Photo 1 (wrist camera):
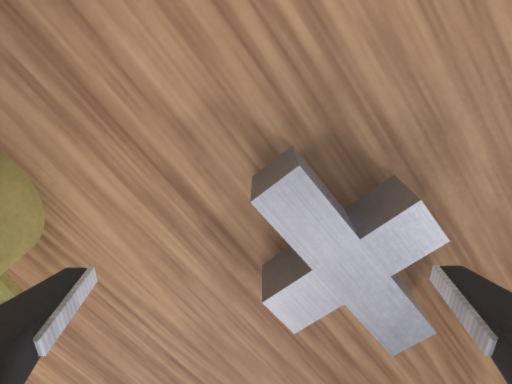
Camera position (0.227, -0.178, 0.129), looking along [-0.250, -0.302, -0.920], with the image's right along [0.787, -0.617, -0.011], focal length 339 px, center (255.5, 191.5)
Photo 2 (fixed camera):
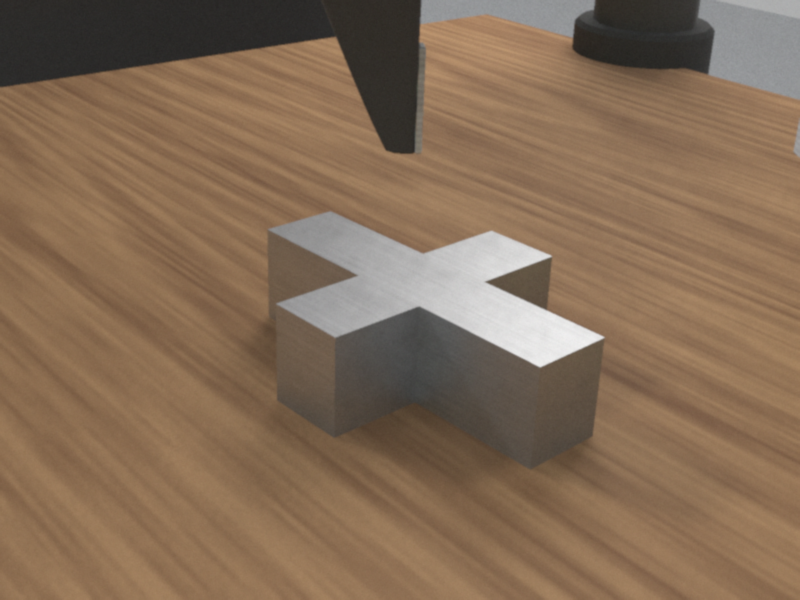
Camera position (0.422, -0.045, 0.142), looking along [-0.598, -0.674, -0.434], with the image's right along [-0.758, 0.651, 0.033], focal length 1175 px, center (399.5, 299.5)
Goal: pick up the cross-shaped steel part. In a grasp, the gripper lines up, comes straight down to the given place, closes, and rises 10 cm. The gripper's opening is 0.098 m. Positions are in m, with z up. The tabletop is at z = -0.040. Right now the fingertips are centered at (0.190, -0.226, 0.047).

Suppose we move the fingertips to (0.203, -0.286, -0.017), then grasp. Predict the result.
It's held firmly, and lifts cleanly.
